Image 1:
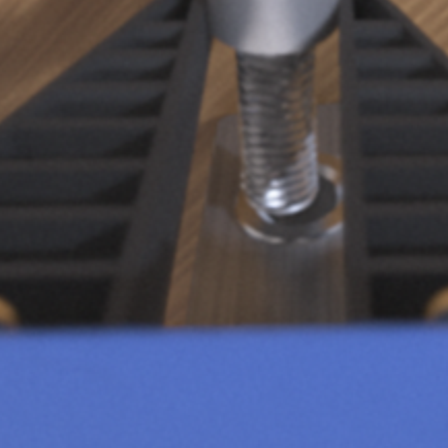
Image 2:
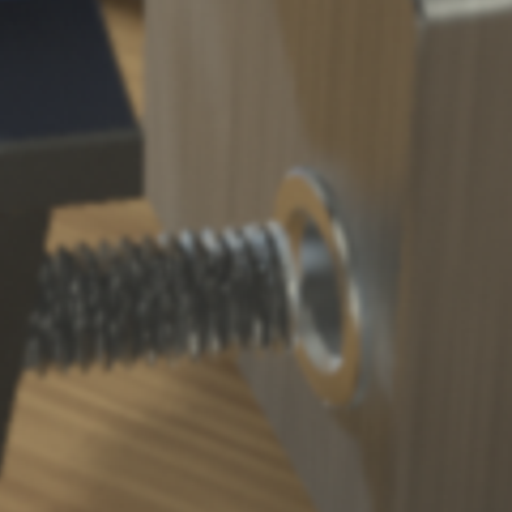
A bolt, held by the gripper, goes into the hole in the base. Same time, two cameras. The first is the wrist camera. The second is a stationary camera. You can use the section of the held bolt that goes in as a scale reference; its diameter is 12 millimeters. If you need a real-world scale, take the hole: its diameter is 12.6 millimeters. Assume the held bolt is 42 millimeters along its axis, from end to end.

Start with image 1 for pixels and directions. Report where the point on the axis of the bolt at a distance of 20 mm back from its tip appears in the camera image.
(276, 88)

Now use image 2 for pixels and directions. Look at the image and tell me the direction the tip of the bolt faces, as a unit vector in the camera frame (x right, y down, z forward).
[0.99, -0.09, 0.07]

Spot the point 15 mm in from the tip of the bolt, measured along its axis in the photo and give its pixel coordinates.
(116, 304)

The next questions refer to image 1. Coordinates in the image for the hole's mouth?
(299, 193)

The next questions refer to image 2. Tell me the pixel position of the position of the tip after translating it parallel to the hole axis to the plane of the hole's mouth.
(324, 279)

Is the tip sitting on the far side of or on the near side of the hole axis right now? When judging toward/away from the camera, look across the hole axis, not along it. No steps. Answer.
near side

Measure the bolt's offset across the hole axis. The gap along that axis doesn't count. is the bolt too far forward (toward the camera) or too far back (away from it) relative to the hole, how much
too far forward, 4 mm

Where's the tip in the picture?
(285, 286)

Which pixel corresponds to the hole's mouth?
(313, 289)

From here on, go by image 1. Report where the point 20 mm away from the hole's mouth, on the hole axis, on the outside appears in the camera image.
(280, 96)

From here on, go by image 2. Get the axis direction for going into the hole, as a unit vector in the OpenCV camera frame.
[0.97, -0.14, 0.19]

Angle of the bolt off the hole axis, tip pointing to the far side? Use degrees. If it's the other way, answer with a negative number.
-6

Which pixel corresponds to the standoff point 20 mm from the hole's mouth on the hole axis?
(97, 327)

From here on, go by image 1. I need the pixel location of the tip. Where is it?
(280, 190)

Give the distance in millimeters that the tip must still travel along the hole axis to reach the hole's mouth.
4 mm

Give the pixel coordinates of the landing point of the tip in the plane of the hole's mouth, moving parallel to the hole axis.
(283, 207)

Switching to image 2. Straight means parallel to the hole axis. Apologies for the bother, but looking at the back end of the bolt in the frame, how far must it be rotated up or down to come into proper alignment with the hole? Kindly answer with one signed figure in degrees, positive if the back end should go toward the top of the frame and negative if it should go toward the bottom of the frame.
-4°

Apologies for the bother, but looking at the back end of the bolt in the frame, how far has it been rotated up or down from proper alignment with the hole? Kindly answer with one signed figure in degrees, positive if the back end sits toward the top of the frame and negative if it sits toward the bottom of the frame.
+4°
